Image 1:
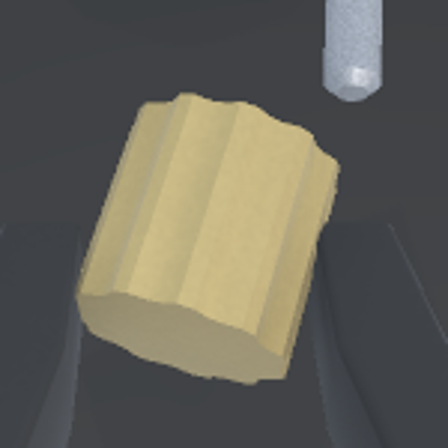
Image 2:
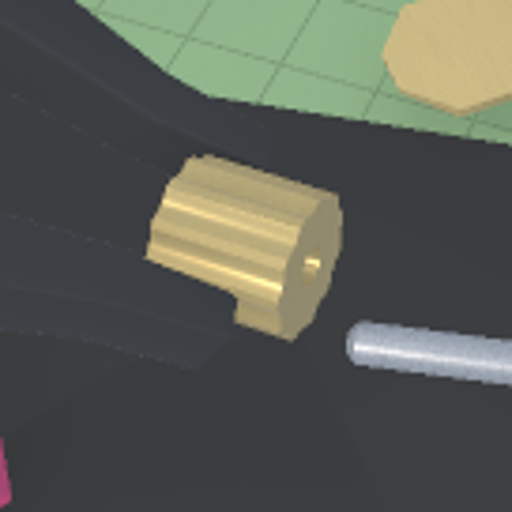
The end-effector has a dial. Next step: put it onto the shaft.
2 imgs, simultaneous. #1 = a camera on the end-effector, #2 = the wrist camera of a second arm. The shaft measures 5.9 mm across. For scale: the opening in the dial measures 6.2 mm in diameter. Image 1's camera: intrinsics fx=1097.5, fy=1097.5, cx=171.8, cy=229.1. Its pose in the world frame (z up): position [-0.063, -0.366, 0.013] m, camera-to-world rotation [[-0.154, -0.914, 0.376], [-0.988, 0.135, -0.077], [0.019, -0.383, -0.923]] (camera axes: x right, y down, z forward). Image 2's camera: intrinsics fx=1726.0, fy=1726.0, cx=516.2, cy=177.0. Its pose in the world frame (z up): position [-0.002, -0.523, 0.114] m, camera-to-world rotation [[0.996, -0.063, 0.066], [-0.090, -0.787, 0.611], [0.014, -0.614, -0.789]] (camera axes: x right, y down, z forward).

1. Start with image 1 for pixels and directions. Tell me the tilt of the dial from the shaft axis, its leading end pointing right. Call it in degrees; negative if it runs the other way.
12
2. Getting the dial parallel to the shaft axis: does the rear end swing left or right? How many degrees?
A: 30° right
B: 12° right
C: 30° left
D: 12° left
B
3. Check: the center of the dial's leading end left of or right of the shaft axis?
Left
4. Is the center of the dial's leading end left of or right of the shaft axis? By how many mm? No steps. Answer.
11.6 mm left
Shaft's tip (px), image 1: [352, 93]
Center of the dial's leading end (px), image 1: [235, 154]
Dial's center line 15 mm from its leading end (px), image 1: [192, 288]
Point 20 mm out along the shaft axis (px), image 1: [348, 275]
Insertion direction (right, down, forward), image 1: [0.08, -0.92, 0.38]
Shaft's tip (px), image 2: [348, 341]
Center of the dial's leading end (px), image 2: [311, 267]
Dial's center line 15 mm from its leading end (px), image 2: [215, 236]
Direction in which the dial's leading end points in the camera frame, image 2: [0.94, 0.28, -0.22]
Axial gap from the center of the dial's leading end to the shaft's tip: 7.8 mm
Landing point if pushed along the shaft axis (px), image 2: [365, 274]
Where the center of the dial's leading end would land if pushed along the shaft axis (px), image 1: [239, 86]
